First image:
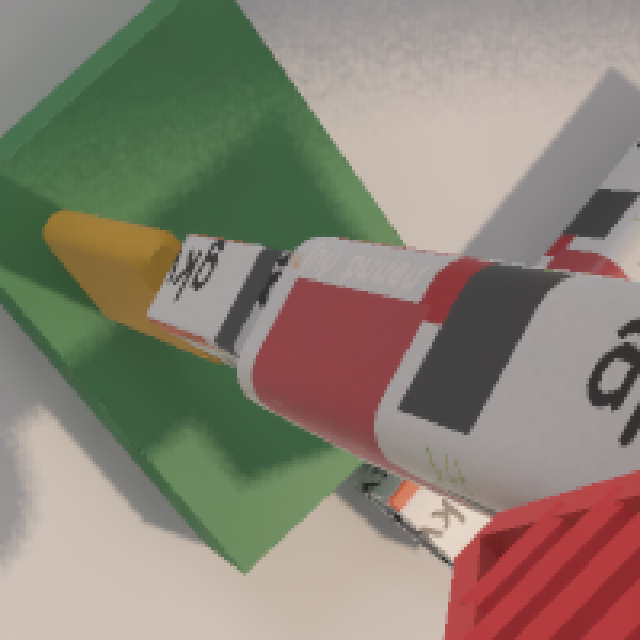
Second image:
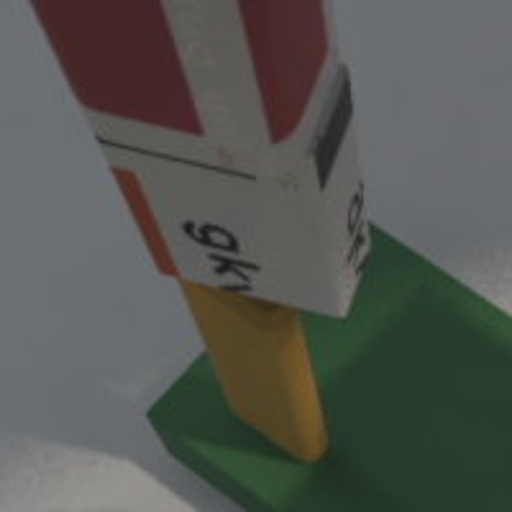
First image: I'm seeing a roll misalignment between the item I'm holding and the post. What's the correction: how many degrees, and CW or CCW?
21° CW
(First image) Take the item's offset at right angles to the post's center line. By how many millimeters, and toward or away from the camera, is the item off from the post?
4.7 mm away from the camera.
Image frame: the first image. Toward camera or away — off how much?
4.7 mm away from the camera.
